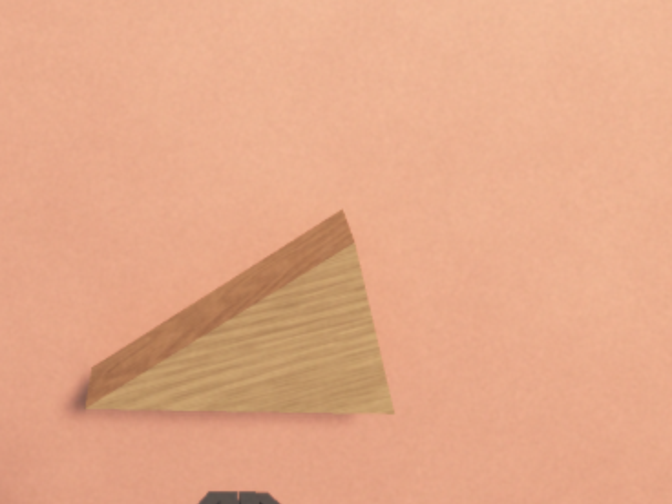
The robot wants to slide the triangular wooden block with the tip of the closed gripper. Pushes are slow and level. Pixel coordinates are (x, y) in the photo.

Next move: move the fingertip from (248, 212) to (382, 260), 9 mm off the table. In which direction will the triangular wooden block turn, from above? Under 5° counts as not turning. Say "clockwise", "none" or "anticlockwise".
clockwise
